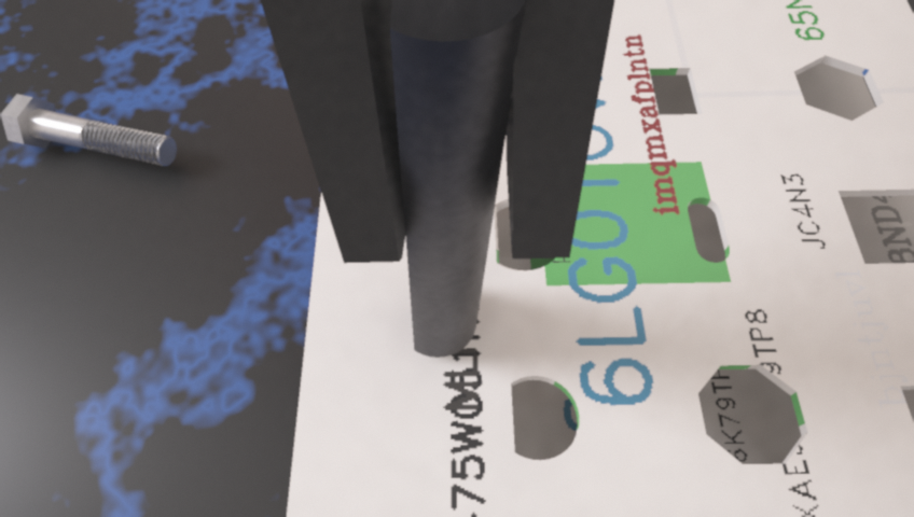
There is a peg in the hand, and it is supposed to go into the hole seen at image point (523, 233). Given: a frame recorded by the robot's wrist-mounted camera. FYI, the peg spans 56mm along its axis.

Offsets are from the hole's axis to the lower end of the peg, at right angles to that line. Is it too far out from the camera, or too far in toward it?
Too far in toward the camera, 15.2 mm.

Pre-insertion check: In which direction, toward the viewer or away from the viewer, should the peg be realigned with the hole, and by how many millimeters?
Away from the viewer, 15.2 mm

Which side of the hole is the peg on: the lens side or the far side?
the lens side

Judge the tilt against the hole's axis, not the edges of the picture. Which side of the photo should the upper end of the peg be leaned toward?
The left.

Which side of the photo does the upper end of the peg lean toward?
The right.

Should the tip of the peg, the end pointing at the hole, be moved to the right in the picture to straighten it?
Yes

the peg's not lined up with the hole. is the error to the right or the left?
to the left

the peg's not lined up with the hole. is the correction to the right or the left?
to the right
